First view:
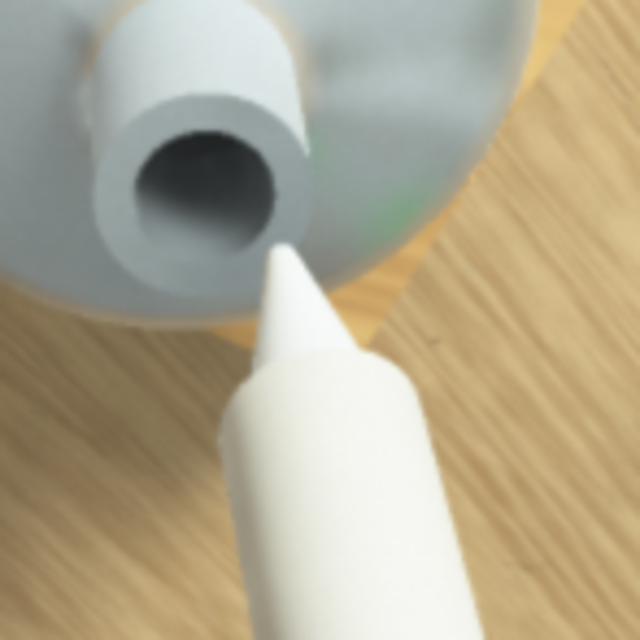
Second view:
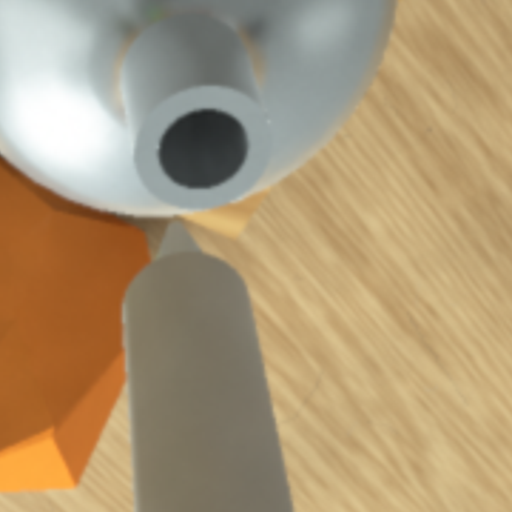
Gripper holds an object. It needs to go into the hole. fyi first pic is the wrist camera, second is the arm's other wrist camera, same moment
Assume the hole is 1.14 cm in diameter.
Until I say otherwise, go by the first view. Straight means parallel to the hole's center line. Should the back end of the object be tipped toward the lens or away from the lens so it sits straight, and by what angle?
Toward the lens, 7.7°

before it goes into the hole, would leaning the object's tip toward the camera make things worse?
yes

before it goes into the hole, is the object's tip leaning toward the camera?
yes

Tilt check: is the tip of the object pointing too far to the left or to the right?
left

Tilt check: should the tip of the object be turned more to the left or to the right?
right

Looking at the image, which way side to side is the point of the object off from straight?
Left

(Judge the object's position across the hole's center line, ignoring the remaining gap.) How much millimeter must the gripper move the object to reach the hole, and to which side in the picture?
5 mm to the left

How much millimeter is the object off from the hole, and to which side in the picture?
5 mm to the right

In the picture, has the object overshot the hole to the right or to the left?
It has overshot to the right.

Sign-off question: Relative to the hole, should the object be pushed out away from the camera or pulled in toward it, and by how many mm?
Out away from the camera, 2 mm

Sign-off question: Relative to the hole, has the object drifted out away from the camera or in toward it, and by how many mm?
In toward the camera, 2 mm

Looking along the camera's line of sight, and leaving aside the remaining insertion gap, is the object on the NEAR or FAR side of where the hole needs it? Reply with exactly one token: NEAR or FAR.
NEAR
